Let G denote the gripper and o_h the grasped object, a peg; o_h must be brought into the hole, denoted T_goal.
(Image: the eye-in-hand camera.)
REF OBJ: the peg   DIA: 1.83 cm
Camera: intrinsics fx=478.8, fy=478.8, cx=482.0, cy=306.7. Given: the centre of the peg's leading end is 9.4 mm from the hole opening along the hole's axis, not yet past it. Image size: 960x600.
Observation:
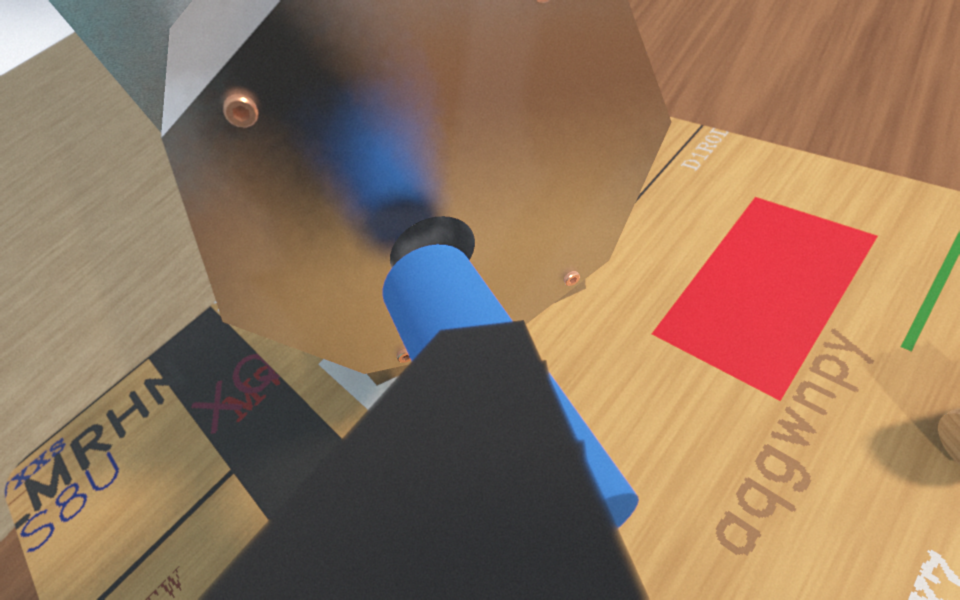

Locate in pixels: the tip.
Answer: [428, 284]
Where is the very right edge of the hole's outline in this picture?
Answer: [473, 234]
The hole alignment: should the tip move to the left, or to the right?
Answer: right
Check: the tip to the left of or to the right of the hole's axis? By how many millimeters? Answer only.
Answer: 3.6 mm left
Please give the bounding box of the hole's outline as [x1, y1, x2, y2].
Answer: [389, 216, 474, 285]
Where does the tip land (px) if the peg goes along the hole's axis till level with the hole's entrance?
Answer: [414, 253]
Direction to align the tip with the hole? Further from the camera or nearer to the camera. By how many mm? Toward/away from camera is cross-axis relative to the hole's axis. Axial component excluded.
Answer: 2.0 mm further
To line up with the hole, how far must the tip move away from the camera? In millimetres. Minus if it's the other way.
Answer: 2.0
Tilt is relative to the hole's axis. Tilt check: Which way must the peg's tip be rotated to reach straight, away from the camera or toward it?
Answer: The tip must be rotated 4° toward the camera.
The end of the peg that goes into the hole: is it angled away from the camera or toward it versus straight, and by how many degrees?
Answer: Away from the camera, 4°
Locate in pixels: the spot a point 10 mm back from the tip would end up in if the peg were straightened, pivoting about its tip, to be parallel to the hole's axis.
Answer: [445, 321]
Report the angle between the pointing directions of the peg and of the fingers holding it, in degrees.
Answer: 27
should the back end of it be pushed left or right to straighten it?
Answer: left
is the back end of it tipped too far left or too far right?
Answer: right
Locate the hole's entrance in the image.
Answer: [433, 253]
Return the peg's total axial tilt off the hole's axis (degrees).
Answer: 6
